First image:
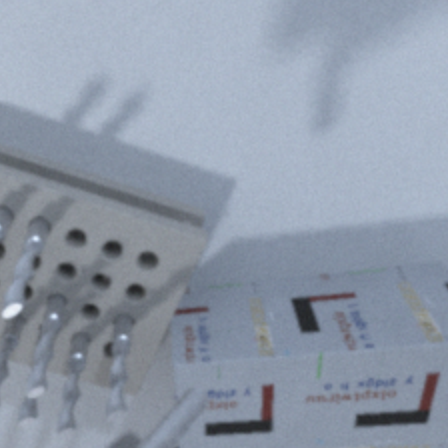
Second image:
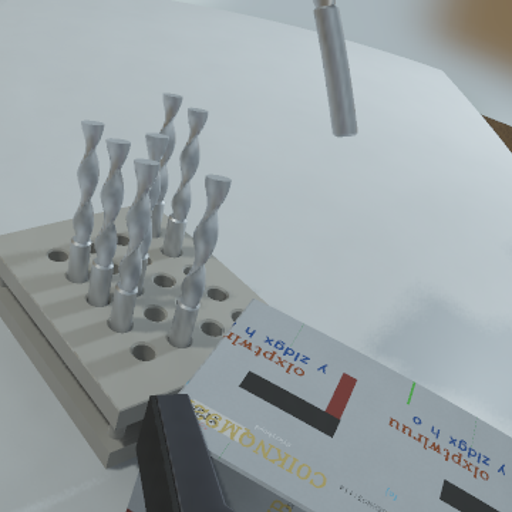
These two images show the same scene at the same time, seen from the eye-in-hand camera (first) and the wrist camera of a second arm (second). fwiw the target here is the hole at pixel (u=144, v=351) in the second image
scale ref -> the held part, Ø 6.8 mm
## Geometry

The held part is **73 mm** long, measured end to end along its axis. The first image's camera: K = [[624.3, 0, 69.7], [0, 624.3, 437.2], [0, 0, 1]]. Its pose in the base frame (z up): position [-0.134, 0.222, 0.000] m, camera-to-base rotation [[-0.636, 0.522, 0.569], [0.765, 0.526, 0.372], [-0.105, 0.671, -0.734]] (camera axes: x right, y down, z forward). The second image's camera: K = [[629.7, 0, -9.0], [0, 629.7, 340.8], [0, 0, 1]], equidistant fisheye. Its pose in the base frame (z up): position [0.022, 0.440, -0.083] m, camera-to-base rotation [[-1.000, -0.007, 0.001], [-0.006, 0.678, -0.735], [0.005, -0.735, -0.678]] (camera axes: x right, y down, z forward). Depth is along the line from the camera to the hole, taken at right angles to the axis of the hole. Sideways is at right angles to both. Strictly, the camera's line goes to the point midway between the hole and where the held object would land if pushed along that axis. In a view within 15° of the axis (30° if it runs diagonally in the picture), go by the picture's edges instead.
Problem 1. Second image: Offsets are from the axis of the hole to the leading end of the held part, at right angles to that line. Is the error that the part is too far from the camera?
Yes

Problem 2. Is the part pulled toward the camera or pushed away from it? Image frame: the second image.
pushed

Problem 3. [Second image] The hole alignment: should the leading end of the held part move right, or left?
left

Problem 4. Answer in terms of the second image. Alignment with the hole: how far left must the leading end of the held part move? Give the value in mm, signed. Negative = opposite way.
37.4

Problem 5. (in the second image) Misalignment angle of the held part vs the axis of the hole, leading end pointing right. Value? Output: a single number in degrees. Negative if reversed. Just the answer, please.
21

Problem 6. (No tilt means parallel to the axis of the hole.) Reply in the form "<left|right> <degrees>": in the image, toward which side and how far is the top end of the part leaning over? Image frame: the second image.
left 21

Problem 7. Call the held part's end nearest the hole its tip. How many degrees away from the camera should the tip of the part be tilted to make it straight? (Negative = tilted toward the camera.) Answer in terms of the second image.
16°

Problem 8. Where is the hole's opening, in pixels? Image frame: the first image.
[112, 350]

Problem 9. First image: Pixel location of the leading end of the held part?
[197, 397]

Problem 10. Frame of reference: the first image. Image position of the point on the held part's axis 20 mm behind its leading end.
[166, 434]

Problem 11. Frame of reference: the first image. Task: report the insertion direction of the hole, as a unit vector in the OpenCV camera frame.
[0.11, -0.67, 0.73]

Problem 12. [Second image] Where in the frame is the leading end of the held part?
[345, 135]

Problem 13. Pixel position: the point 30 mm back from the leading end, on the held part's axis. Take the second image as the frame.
[327, 18]

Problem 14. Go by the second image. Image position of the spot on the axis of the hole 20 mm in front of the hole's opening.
[156, 297]

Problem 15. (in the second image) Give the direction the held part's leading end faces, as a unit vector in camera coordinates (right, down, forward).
[0.20, 0.92, 0.32]

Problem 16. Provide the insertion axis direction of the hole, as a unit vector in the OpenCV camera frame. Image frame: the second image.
[0.00, 0.74, 0.68]

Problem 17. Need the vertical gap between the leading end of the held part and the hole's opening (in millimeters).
71.3 mm

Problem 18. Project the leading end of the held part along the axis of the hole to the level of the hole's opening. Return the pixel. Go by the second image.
[274, 345]

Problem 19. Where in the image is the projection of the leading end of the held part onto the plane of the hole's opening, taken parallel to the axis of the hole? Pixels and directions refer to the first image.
[188, 272]

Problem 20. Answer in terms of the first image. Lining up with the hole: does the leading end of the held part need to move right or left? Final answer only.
left

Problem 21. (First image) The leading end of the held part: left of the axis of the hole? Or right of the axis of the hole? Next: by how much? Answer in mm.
right, 27.6 mm
